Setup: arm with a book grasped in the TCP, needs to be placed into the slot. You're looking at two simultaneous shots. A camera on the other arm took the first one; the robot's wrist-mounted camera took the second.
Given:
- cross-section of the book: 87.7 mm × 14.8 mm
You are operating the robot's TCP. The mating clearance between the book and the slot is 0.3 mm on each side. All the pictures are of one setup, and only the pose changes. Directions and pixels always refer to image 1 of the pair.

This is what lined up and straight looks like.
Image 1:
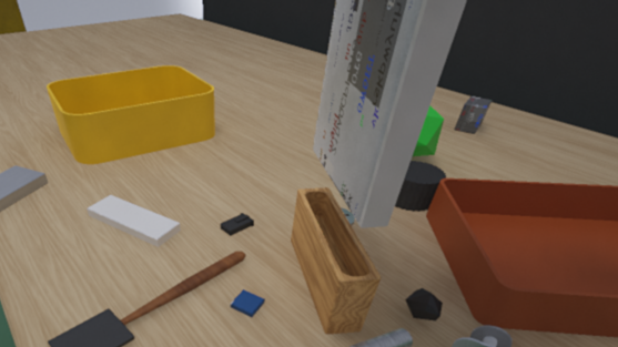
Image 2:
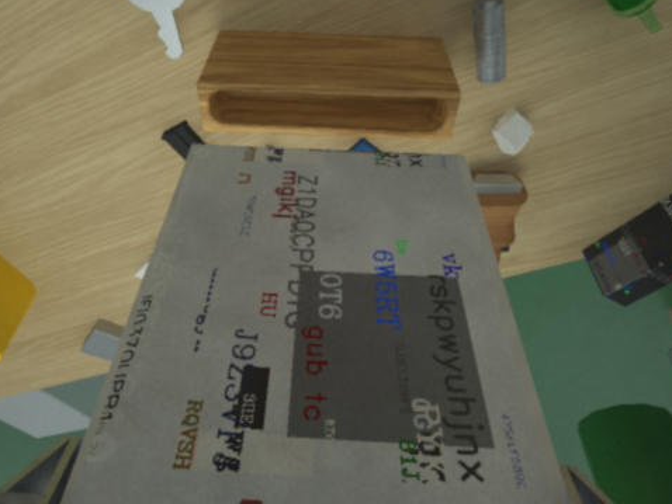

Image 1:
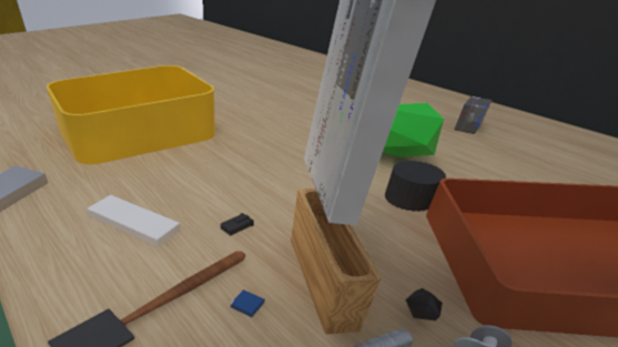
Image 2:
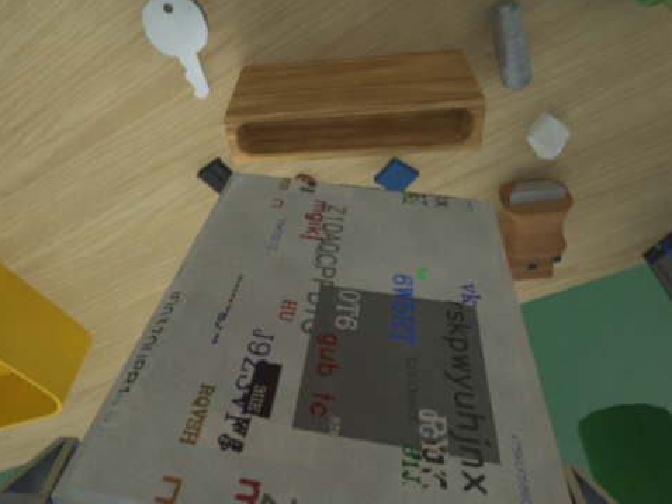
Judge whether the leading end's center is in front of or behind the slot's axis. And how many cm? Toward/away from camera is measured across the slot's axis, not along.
0.38 cm in front

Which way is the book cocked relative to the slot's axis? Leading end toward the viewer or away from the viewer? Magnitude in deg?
8° toward

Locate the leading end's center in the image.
(325, 186)

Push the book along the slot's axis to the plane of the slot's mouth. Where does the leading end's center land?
(317, 228)
